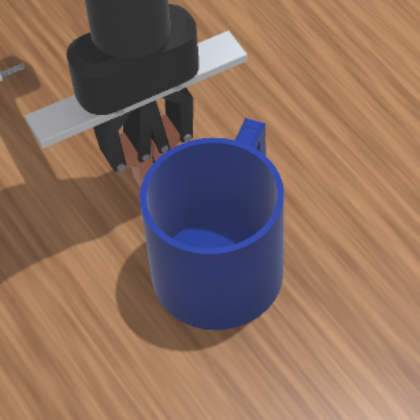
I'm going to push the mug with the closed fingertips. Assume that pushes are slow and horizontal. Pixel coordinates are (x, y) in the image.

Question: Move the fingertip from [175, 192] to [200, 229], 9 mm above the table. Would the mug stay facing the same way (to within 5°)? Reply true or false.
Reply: true
